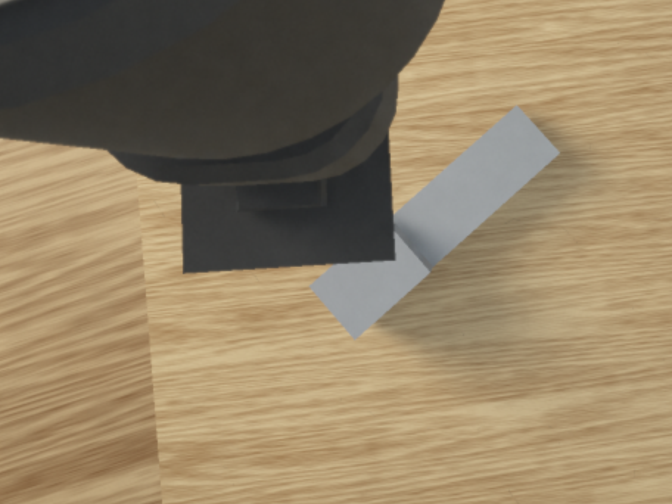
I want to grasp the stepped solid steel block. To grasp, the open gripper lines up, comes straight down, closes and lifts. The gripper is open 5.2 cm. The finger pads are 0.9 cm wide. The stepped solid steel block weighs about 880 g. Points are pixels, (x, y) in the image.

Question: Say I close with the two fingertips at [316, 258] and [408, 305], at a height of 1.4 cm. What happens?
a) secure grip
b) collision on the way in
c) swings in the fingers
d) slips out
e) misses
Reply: c
